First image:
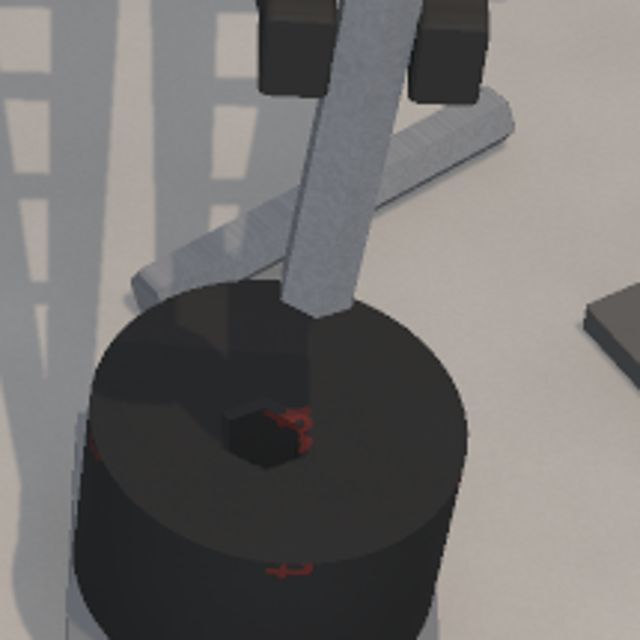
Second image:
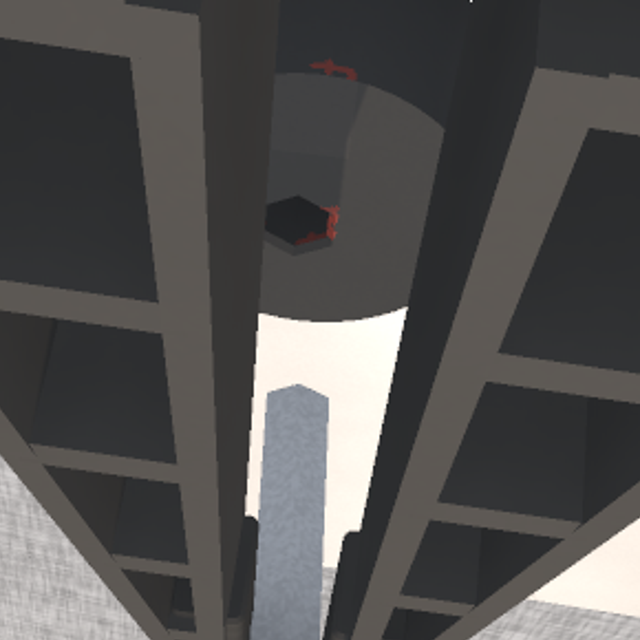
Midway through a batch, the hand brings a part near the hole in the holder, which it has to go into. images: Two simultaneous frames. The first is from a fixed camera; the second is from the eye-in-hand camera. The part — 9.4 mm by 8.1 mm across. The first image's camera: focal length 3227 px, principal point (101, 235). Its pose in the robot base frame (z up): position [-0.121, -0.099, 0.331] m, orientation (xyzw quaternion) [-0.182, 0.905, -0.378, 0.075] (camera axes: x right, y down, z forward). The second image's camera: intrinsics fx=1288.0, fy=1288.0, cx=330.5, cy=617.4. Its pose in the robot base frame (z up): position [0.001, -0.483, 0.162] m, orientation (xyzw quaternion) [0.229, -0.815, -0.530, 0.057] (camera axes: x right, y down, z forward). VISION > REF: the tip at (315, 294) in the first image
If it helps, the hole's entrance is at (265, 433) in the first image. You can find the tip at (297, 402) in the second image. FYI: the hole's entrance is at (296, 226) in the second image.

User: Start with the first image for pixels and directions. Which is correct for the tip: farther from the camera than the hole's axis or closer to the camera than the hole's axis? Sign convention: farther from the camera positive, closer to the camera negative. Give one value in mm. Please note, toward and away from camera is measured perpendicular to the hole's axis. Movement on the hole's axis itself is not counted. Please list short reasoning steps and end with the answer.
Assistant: The first image: tip at (315, 294), hole at (265, 433)
The second image: tip at (297, 402), hole at (296, 226)
Let g be the gap along the axis, d the offset away from the first image's camera, and s the offset to the right in the first image
s ≈ 3.0 mm
In the first image it looks 16.9 mm out along the axis: 0.67 g + 0.74 d = 16.9
In the second image it looks 22.0 mm out along the axis: 0.74 g - 0.67 d + 0.08 s = 22.0
Solving: g = 27.5 mm, d = -2.1 mm
So: -2.1
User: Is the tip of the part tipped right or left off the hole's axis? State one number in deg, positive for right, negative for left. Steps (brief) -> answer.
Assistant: Tip at (315, 294)
30 mm back along its center line: (359, 94)
If it were straight, that would be at (348, 103)
The difference has a component of 9.2 px right
At about 9.17 px/mm, that's 9.2 / 9.17 = 1.0 mm
Its rear end leans asin(1.0 / 30) = 2° that way, so its tip points left
So: -2
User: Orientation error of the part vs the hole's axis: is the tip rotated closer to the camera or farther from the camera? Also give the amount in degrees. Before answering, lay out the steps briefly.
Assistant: Tip at (315, 294)
30 mm back along its center line: (359, 94)
If it were straight, that would be at (348, 103)
The difference has a component of 10.5 px farther from the camera
At about 6.09 px/mm, that's 10.5 / 6.09 = 1.7 mm
Its rear end leans asin(1.7 / 30) = 3° that way, so its tip points closer to the camera
So: Closer, 3°
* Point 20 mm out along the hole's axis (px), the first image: (284, 320)
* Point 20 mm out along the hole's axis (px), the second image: (282, 343)
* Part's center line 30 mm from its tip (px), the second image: (286, 602)
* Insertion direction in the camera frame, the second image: [0.08, -0.90, 0.43]
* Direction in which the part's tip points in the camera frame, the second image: [0.03, -0.88, 0.47]
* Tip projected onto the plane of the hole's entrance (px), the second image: (314, 241)
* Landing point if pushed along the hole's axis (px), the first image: (287, 450)
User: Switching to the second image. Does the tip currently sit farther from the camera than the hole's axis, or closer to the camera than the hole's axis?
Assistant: Farther
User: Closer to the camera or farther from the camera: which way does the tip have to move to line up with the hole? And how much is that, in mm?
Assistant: Closer, 2.5 mm
